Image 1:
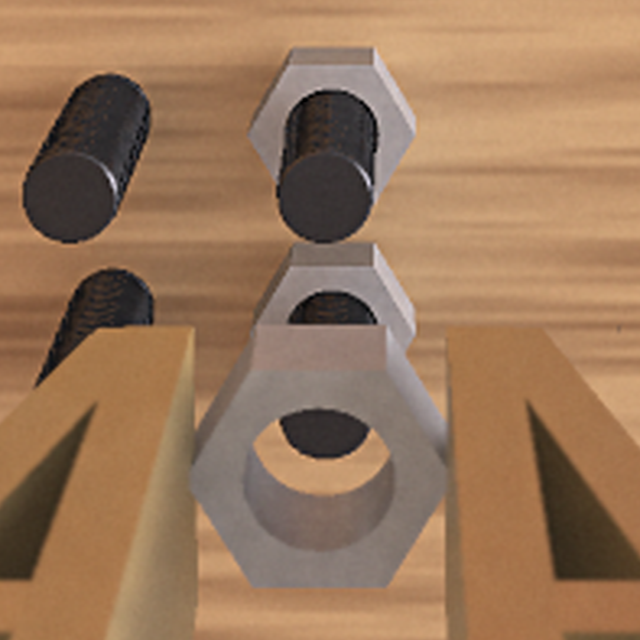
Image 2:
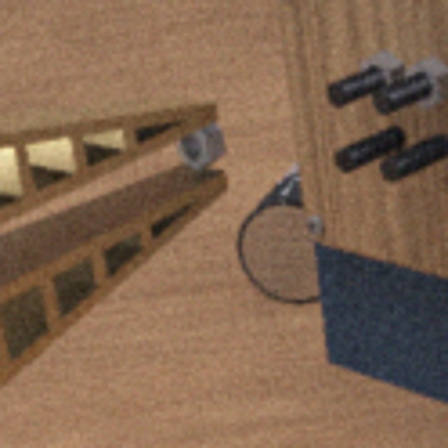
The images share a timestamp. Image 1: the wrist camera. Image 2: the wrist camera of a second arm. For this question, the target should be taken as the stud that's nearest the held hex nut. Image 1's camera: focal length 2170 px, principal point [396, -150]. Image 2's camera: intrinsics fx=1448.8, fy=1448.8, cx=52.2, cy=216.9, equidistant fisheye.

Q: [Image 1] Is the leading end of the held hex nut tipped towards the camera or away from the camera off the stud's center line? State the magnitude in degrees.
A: Towards, 1°
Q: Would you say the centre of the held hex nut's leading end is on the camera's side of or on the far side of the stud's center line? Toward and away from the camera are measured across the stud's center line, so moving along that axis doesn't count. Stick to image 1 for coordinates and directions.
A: Camera's side
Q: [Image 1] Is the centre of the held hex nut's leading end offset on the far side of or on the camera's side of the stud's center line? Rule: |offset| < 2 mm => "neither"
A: neither
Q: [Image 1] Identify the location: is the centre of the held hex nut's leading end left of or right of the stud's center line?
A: Right
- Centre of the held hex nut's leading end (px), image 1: [323, 427]
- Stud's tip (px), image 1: [324, 198]
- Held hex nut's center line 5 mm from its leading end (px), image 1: [319, 479]
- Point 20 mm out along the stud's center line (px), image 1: [311, 320]
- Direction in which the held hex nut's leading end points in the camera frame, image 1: [0.00, -0.16, 0.99]
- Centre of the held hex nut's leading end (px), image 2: [209, 138]
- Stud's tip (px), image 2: [335, 95]
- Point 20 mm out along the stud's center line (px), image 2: [269, 121]
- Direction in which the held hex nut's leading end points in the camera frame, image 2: [0.80, -0.33, 0.51]
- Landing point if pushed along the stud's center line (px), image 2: [330, 89]
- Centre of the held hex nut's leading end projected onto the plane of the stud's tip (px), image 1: [343, 179]
